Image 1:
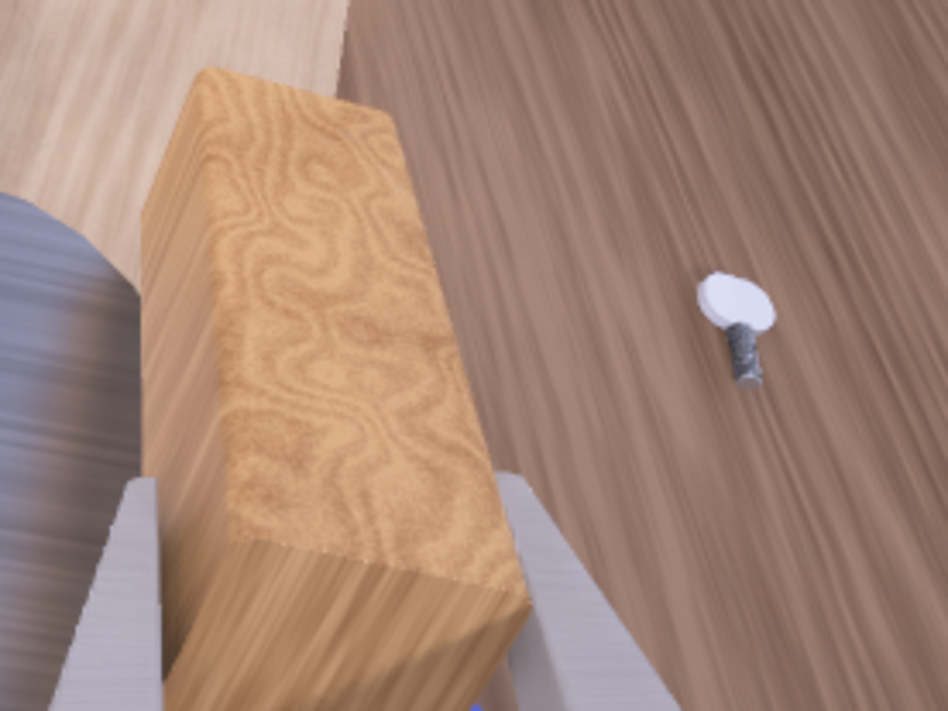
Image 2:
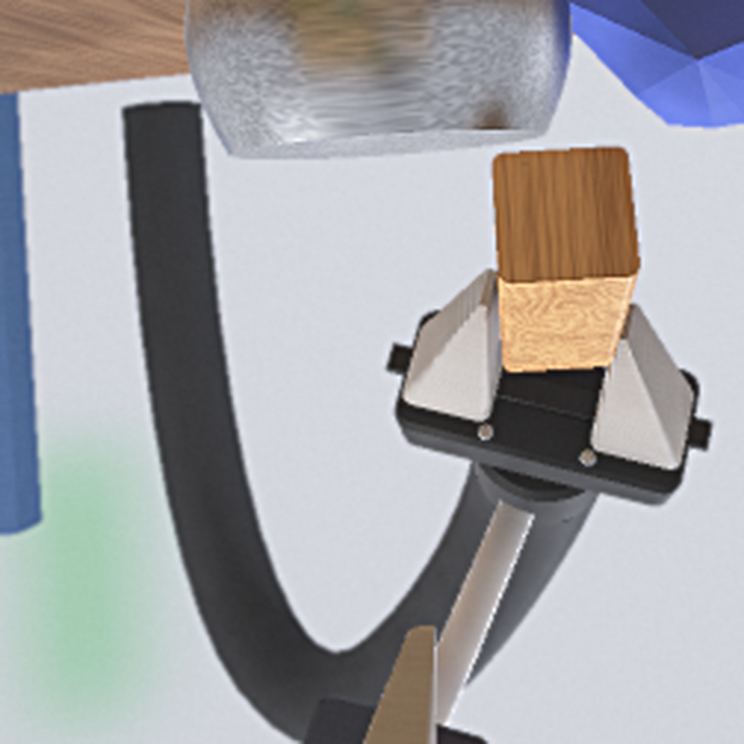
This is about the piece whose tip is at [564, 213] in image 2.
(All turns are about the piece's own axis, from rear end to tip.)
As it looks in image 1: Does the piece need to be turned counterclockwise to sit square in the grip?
Yes

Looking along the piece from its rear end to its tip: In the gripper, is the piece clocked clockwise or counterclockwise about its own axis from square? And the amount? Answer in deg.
Clockwise, 18°

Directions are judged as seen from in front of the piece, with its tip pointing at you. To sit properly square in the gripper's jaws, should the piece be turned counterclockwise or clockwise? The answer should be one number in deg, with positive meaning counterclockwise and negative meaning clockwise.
-18

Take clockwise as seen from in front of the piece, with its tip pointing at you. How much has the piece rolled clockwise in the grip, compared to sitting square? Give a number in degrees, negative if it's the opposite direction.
-18
